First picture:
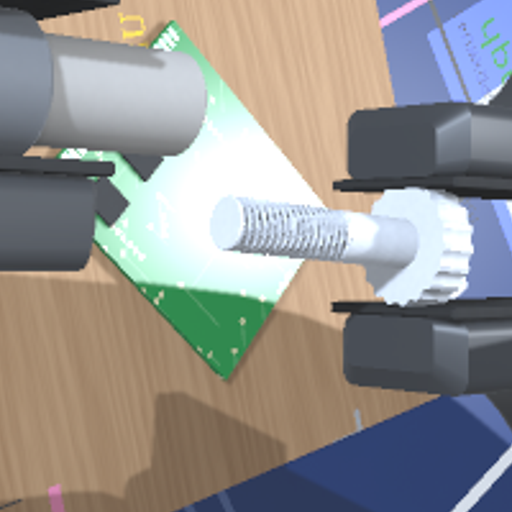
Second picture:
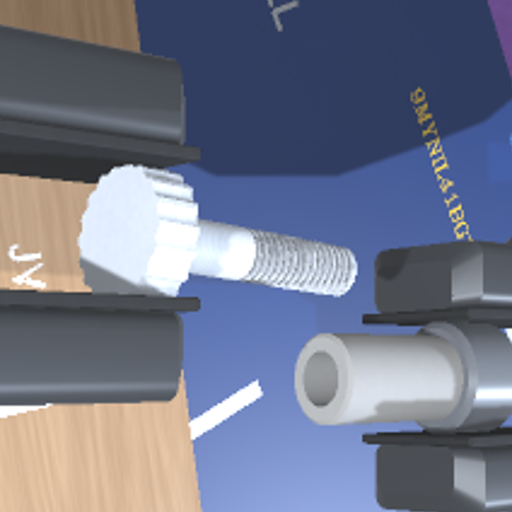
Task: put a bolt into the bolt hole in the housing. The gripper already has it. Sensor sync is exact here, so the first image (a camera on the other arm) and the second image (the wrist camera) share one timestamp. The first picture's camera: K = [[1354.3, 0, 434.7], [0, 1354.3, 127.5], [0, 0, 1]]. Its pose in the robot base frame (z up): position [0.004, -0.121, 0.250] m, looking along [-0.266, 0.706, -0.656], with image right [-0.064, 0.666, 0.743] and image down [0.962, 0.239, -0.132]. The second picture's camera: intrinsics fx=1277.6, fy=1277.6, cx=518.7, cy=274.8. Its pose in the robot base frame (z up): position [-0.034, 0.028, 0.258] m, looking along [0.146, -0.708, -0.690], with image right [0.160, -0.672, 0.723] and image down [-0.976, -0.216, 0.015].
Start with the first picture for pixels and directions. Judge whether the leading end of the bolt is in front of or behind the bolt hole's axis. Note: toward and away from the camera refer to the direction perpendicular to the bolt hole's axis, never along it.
In front
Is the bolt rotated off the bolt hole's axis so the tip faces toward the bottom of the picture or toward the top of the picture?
Up
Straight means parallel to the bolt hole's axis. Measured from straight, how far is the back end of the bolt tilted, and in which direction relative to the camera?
2.9°, toward the camera
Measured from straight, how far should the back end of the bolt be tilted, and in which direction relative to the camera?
2.9°, away from the camera
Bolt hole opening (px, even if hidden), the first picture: x=177, y=104
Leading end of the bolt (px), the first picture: x=224, y=222
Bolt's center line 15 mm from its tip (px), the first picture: x=355, y=238
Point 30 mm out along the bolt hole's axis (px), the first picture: x=411, y=129
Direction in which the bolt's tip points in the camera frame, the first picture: [-0.71, -0.15, -0.69]
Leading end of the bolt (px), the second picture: x=340, y=271
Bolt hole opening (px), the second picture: x=320, y=379
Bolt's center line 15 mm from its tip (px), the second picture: x=214, y=249
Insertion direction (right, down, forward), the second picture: [0.68, 0.05, 0.73]
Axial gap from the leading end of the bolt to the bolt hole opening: 1.6 mm
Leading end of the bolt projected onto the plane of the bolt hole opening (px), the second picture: x=353, y=272
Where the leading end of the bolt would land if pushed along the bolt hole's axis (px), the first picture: x=210, y=222
